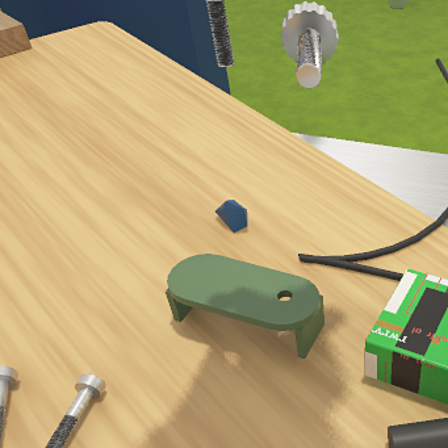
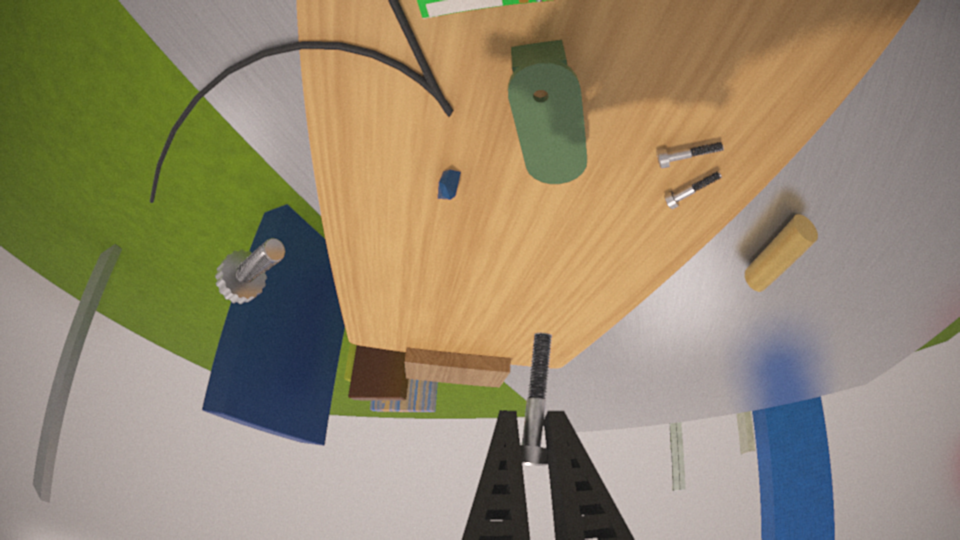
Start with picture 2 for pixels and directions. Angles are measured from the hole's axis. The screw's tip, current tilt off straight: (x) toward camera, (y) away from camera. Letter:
x
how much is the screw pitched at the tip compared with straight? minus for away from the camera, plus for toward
+6°
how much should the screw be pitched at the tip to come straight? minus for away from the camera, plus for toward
-6°
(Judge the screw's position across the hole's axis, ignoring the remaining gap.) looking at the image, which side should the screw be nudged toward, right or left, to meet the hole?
right
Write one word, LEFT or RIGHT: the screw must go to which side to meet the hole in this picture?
RIGHT
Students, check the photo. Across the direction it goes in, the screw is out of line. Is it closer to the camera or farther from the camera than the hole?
Farther
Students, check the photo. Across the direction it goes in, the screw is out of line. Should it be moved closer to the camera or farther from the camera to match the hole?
Closer
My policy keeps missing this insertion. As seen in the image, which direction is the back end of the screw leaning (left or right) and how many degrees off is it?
Left, 6 degrees
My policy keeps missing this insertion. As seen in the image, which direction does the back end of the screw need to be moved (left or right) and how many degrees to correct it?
Right, 6 degrees
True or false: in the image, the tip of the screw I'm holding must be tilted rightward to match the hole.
False
